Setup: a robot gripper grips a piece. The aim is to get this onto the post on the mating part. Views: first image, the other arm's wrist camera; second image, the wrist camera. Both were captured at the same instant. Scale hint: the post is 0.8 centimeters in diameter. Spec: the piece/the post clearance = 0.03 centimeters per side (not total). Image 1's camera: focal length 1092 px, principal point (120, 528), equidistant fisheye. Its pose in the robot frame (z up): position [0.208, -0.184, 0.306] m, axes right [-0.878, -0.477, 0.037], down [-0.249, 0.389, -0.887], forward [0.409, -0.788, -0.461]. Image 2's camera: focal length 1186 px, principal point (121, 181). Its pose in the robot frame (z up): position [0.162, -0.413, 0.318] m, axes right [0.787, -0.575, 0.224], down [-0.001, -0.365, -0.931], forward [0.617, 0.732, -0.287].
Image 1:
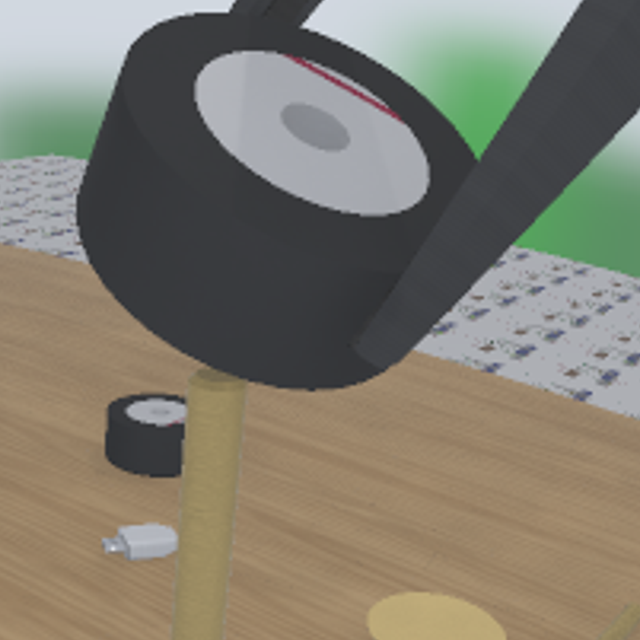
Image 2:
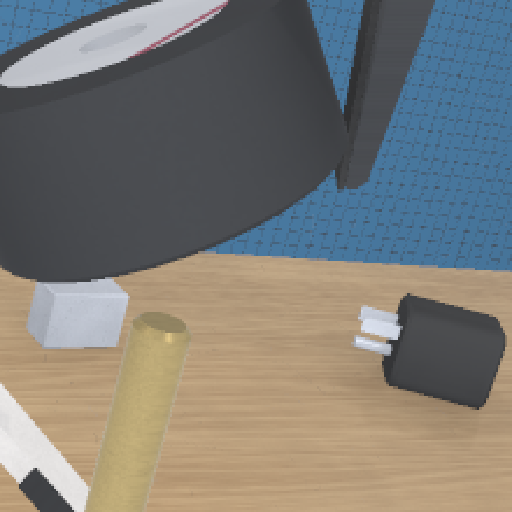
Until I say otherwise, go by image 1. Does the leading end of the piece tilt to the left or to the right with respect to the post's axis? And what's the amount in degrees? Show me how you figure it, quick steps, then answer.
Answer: Leading end at (250, 251)
20 mm back along its center line: (313, 130)
If it were straight, that would be at (261, 93)
The difference has a component of 51.6 px to the right
At about 8.56 px/mm, that's 51.6 / 8.56 = 6.0 mm
Its top leans asin(6.0 / 20) = 17° that way, so its leading end points to the left
So: left, 17 degrees
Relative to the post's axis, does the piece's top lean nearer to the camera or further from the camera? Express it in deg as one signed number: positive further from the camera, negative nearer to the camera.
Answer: -28
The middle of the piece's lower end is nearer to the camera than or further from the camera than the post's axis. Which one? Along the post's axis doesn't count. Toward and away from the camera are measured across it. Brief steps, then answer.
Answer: Image 1: leading end at (250, 251), post at (218, 374)
Image 2: leading end at (170, 193), post at (163, 322)
Let g be the gap along the axis, d the offset away from image 1's camera, and s the offset to the right in image 1
s ≈ 3.0 mm
In image 1 it looks 15.8 mm out along the axis: 0.95 g + 0.33 d = 15.8
In image 2 it looks -3.2 mm across the axis (right is positive): 0.91 d - 0.41 s = -3.2
Solving: g = 17.4 mm, d = -2.2 mm
So: nearer
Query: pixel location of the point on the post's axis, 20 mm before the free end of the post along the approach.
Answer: (228, 226)
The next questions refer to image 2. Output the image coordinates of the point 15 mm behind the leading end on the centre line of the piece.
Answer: (129, 81)
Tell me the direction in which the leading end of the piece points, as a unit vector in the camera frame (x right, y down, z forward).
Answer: [0.34, 0.89, 0.29]
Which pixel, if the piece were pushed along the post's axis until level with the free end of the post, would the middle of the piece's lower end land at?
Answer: (137, 321)
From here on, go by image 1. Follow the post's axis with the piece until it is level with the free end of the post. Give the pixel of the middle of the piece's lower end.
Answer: (240, 382)
